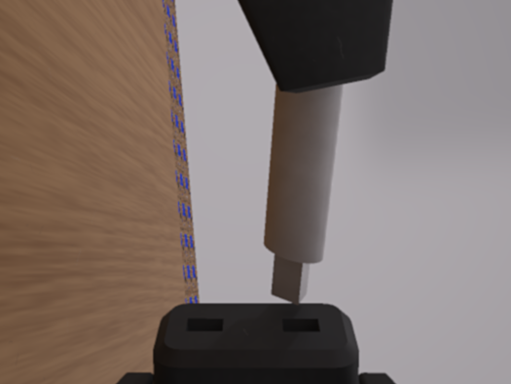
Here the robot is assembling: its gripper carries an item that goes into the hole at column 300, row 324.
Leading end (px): (288, 295)
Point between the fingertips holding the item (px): (325, 74)
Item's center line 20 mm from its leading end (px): (297, 200)
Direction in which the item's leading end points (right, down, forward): [-0.06, 0.92, 0.38]
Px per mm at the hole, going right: 5.8
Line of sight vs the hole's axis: 59.9°
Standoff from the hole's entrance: 1.8 mm
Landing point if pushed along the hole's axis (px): (288, 304)

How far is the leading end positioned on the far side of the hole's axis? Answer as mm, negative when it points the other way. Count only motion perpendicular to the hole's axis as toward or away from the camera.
7.1

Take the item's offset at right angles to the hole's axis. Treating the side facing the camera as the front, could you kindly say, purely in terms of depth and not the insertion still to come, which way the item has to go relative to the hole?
Toward the front

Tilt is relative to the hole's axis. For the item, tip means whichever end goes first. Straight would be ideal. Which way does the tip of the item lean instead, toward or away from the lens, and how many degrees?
Away from the lens, 9.2°

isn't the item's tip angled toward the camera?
no

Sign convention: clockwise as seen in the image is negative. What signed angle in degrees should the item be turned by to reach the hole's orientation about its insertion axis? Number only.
27.8

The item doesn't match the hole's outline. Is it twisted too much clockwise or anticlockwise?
clockwise

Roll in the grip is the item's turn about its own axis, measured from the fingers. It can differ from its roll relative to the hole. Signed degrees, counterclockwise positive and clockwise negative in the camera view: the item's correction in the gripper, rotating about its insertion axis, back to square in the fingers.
27.5°

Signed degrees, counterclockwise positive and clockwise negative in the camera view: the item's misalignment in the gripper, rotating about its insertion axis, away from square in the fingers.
-27.5°

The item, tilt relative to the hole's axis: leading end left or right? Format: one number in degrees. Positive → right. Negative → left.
-4.2

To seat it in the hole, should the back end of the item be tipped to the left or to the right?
left
